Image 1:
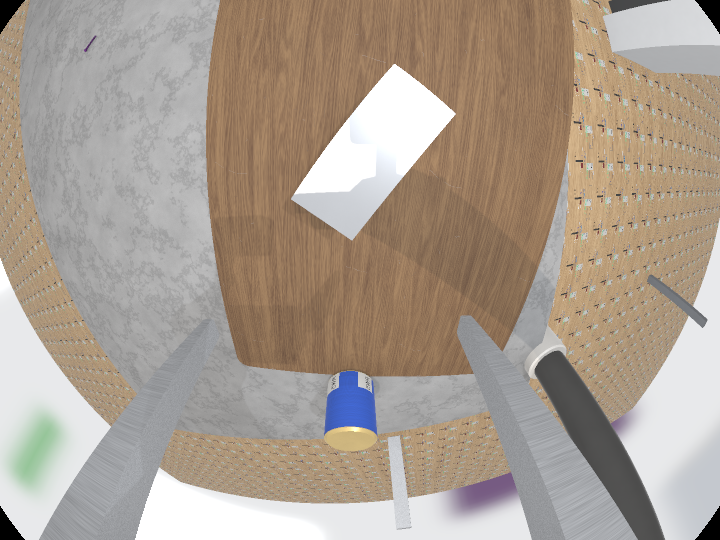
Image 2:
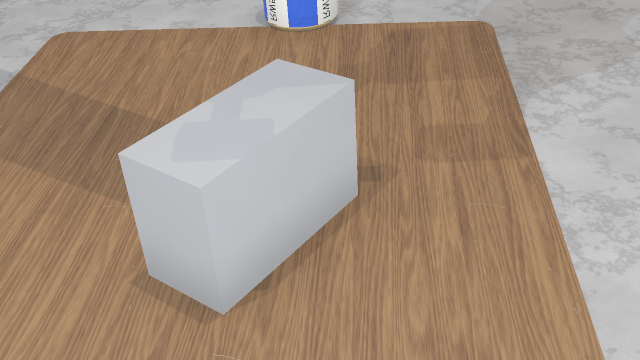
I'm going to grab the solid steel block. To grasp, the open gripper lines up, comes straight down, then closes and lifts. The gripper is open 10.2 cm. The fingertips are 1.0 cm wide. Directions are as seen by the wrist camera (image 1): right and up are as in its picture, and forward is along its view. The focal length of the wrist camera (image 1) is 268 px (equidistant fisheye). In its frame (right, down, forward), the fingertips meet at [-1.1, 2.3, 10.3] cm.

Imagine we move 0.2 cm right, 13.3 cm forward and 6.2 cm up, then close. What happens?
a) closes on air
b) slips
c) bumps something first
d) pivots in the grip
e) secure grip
b
